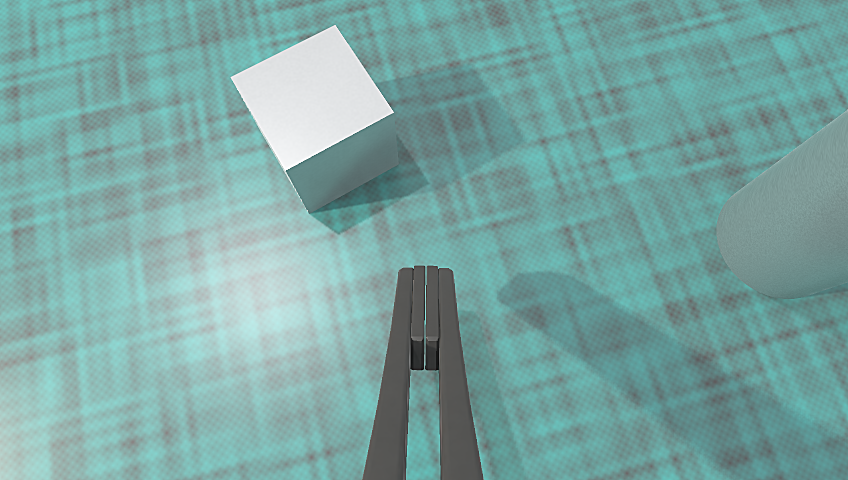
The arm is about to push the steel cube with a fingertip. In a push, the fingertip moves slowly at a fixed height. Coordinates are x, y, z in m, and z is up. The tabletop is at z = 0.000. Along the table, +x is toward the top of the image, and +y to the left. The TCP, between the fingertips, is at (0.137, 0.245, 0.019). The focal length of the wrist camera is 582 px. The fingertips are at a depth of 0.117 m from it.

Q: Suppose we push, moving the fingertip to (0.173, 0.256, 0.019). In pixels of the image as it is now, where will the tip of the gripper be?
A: (376, 118)

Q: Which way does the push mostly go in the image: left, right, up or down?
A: up

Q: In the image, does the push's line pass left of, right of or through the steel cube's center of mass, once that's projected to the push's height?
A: Right of it

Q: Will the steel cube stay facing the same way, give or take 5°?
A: No

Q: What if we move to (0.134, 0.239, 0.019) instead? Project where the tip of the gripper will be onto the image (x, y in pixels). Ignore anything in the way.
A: (456, 293)

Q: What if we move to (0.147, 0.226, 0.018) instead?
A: (519, 232)

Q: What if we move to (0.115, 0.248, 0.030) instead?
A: (410, 389)

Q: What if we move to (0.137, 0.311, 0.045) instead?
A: (11, 241)
